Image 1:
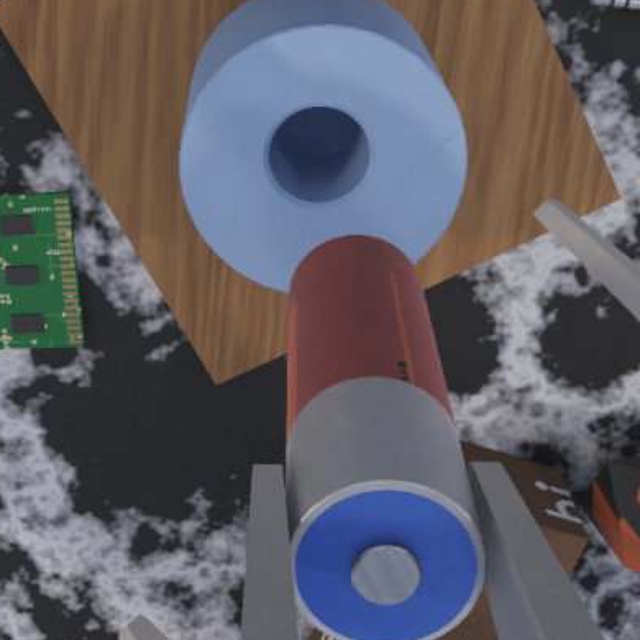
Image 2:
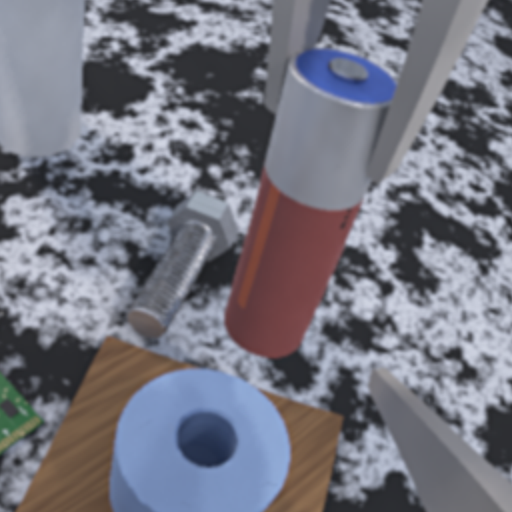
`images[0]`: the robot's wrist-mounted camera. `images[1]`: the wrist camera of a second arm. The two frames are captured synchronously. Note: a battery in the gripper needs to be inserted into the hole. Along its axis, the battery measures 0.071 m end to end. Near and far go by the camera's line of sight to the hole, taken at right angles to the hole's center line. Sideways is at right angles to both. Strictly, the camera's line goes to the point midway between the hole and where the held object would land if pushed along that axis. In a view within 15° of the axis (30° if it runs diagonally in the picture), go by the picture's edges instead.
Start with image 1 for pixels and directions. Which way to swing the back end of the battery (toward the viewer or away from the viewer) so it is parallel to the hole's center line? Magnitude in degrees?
2 deg away

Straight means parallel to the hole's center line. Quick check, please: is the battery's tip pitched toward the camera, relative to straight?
No

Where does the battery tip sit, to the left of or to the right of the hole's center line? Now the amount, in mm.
2 mm right

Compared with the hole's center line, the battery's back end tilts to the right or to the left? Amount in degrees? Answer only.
2 deg left

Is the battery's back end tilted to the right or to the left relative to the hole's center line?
left
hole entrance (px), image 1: (319, 156)
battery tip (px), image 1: (355, 296)
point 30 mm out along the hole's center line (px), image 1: (327, 209)
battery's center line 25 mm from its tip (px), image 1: (363, 369)
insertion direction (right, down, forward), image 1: [0.01, -0.36, 0.93]
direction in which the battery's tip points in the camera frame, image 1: [0.04, -0.33, 0.94]
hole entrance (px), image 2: (207, 437)
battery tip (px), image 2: (264, 324)
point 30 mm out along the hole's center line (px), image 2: (225, 395)
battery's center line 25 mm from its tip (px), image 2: (289, 254)
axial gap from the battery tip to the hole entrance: 69 mm
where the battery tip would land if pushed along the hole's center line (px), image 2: (213, 440)
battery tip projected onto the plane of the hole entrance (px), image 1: (329, 154)
